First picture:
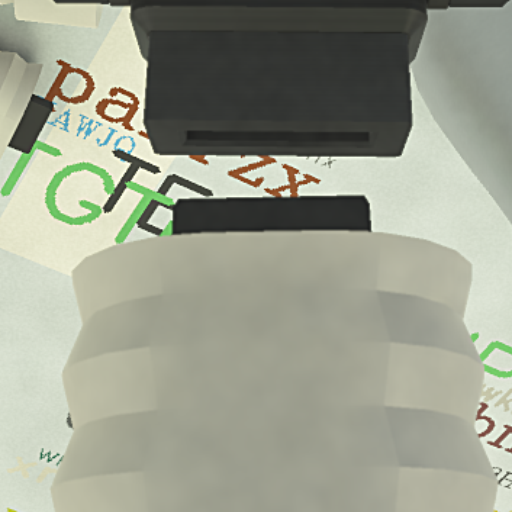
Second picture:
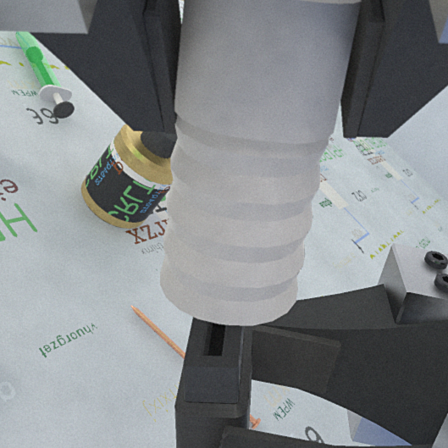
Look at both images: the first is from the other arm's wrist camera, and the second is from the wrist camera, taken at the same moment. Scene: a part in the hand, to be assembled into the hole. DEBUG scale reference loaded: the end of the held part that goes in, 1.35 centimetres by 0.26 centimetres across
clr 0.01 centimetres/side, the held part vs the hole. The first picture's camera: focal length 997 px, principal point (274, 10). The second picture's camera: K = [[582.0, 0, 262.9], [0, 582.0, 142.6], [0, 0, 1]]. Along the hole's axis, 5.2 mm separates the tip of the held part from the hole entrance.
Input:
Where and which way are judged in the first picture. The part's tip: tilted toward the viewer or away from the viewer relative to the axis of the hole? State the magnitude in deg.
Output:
Away, 7°
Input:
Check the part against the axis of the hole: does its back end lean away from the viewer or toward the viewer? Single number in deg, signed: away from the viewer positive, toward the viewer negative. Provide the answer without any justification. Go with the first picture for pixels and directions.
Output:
-7
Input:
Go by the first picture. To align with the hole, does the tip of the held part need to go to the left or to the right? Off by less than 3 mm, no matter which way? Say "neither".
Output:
neither
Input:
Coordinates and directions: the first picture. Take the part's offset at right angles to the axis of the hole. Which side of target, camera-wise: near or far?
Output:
Near.
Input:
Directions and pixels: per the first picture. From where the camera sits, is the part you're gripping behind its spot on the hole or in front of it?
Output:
In front
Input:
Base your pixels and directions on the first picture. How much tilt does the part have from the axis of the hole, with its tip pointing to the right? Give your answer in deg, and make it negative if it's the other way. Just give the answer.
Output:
-1
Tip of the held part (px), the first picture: (271, 203)
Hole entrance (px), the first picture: (277, 139)
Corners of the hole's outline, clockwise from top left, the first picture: (182, 132), (372, 133), (369, 146), (186, 144)
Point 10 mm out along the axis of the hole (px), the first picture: (276, 277)
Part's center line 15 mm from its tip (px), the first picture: (274, 432)
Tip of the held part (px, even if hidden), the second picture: (226, 296)
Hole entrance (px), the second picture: (216, 323)
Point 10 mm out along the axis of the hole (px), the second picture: (216, 271)
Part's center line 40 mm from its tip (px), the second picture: (262, 52)
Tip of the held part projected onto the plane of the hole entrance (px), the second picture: (226, 322)
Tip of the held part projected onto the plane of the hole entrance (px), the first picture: (272, 132)
